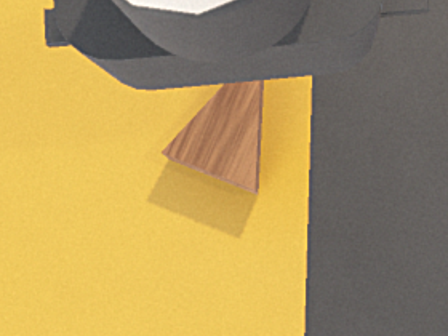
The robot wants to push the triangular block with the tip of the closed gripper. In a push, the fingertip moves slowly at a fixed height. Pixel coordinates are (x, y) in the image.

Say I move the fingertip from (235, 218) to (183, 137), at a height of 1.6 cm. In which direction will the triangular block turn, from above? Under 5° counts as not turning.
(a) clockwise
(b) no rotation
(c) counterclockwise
a

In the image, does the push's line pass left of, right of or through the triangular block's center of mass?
Left of it

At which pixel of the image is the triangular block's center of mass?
(228, 131)

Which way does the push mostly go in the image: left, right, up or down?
up
